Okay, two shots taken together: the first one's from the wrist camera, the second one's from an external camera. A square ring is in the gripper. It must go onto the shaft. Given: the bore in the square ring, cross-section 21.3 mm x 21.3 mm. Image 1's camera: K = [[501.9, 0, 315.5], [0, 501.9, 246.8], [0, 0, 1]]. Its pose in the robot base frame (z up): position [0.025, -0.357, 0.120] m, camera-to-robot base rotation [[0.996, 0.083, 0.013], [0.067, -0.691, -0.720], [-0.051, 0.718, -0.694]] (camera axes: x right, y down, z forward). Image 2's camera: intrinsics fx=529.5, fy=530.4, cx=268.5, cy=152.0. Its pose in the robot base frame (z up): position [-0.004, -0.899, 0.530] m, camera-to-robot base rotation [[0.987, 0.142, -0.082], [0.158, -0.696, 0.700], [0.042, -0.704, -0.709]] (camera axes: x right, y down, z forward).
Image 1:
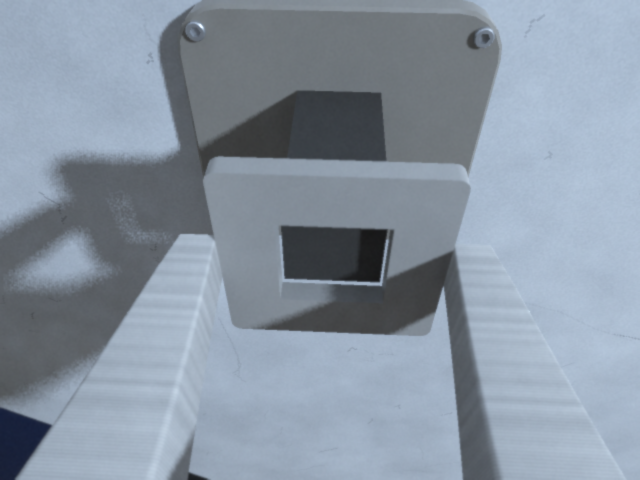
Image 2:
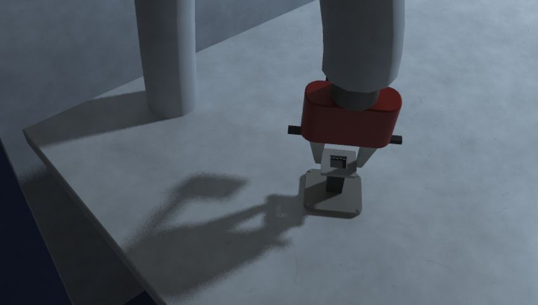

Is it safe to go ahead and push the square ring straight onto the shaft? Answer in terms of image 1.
Yes. It's lined up and straight, so guide it straight on.
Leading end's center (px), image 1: (333, 249)
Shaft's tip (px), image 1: (333, 247)
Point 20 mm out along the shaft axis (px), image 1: (330, 331)
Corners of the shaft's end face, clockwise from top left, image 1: (279, 207), (390, 211), (380, 282), (284, 278)
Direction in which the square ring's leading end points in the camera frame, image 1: [0.05, -0.72, 0.69]
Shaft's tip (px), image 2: (338, 164)
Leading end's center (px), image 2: (338, 164)
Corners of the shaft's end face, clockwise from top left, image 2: (330, 157), (346, 159), (346, 171), (330, 169)
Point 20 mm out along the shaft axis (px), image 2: (340, 153)
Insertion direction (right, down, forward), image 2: [-0.04, 0.70, 0.71]
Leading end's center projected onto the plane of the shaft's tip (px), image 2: (338, 164)
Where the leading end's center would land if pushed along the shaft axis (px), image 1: (333, 248)
